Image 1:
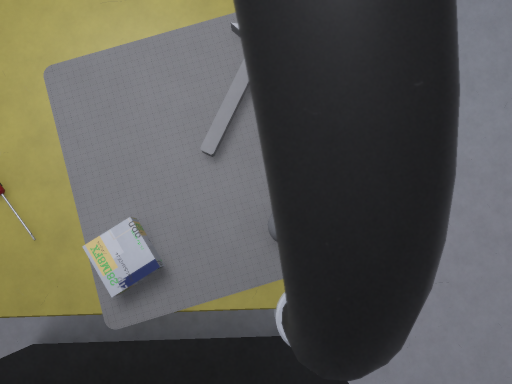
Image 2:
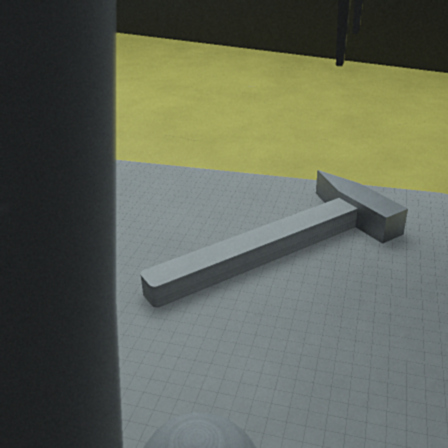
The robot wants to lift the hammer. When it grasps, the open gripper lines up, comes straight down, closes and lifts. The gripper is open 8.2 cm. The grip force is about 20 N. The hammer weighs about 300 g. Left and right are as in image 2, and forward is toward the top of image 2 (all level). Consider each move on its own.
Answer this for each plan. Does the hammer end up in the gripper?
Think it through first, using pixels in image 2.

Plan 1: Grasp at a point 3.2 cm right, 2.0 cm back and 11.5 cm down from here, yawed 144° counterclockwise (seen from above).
Open fingertips: [344, 228] and [417, 194]
Their height above the table: 1.8 cm
Way in: clear.
The fingers overlap it by 0.5 cm from their tips.
Width at the pads: 2.2 cm
Once gripped, the pads press on it head-on.
Weight: about 300 g
Center of mass: [349, 211], 2.5 cm horizontally from the middle of where it's gripped
The pads can hold that.
Answer: Yes.

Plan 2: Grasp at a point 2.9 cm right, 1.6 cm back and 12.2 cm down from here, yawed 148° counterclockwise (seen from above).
Open fingertips: [341, 235] and [408, 198]
Their height above the table: 1.1 cm
Way in: clear.
The fingers overlap it by 1.2 cm from their tips.
Width at the pads: 2.2 cm
Once gripped, the pads press on it about 5° from head-on.
Weight: about 300 g
Center of mass: [349, 211], 2.1 cm horizontally from the middle of where it's gripped
The pads can hold that.
Answer: Yes.

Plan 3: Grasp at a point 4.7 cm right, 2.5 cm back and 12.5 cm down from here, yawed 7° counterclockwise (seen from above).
Open fingertips: [406, 255] and [397, 198]
Their height above the table: 0.8 cm
Way in: clear.
The fingers overlap it by 1.5 cm from their tips.
They meet a corner or a slope.
That's too steep for friction to hold.
Answer: No.

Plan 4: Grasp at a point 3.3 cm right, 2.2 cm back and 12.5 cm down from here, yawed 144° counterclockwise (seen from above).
Open fingertips: [344, 242] and [416, 207]
Their height above the table: 0.7 cm
Way in: clear.
The fingers overlap it by 1.5 cm from their tips.
Width at the pads: 2.2 cm
Once gripped, the pads press on it head-on.
Weight: about 300 g
Center of mass: [349, 211], 2.7 cm horizontally from the middle of where it's gripped
The pads can hold that.
Answer: Yes.

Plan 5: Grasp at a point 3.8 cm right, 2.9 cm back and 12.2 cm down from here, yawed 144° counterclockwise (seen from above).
Open fingertips: [354, 244] and [427, 208]
Their height above the table: 1.1 cm
Way in: clear.
The fingers overlap it by 1.2 cm from their tips.
Width at the pads: 2.2 cm
Once gripped, the pads press on it head-on.
Weight: about 300 g
Center of mass: [349, 211], 3.5 cm horizontally from the middle of where it's gripped
The pads can hold that.
Answer: Yes.

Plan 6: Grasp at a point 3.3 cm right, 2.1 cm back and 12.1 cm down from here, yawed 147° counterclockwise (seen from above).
Open fingertips: [347, 238] and [415, 200]
Their height above the table: 1.1 cm
Way in: clear.
The fingers overlap it by 1.1 cm from their tips.
Width at the pads: 2.2 cm
Once gripped, the pads press on it about 5° from head-on.
Weight: about 300 g
Center of mass: [349, 211], 2.6 cm horizontally from the middle of where it's gripped
The pads can hold that.
Answer: Yes.

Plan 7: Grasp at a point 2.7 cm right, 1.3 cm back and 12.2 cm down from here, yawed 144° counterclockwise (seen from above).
Open fingertips: [334, 232] and [406, 198]
Their height above the table: 1.1 cm
Way in: clear.
The fingers overlap it by 1.2 cm from their tips.
Width at the pads: 2.2 cm
Once gripped, the pads press on it head-on.
Weight: about 300 g
Center of mass: [349, 211], 1.7 cm horizontally from the middle of where it's gripped
The pads can hold that.
Answer: Yes.
